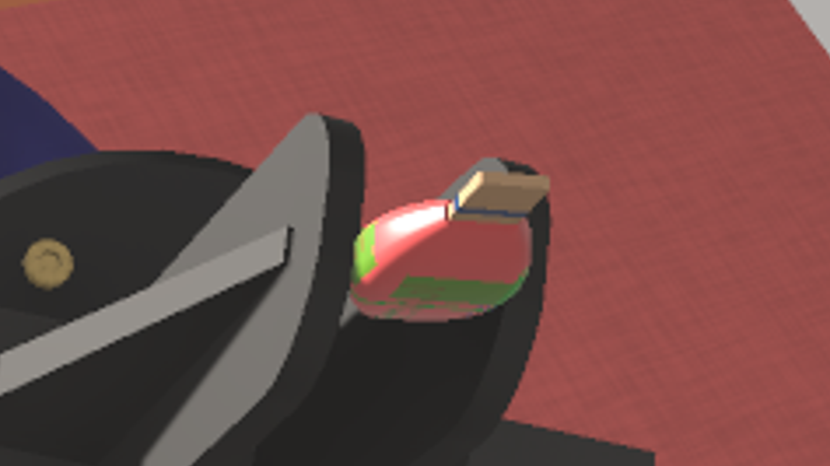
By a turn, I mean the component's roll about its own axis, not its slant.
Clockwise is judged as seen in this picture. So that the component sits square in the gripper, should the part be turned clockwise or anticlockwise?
Clockwise
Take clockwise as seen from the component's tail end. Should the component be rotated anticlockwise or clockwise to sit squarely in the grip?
Anticlockwise
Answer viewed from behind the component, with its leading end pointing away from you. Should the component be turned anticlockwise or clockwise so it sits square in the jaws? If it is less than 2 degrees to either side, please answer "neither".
Anticlockwise
